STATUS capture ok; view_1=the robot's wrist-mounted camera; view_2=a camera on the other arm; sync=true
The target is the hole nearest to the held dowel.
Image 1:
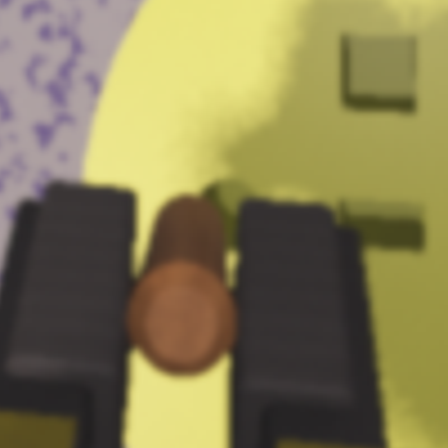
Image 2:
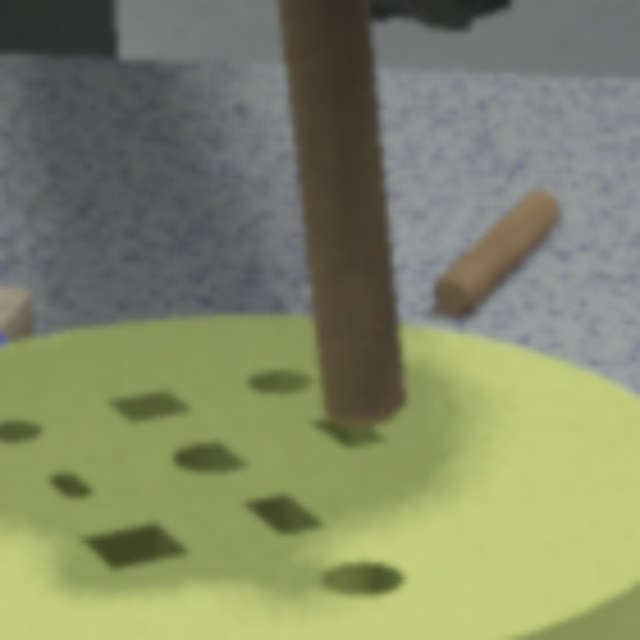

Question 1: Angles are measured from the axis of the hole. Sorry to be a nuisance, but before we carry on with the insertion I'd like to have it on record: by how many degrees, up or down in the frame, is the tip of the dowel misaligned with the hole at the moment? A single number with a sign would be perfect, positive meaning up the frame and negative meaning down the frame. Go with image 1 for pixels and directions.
-3°
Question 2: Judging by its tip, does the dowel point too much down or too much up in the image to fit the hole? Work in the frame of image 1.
down
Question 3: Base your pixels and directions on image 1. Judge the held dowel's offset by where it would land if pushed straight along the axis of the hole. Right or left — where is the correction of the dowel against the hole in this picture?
Right
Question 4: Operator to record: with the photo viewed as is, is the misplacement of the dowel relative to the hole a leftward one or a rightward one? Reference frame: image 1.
Leftward
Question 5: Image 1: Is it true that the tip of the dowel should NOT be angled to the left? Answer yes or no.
yes
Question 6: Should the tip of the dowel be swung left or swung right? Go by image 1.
It should be swung right.
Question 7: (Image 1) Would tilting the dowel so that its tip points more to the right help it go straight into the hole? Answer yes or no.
yes
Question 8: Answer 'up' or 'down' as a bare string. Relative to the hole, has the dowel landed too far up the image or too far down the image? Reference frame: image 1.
up
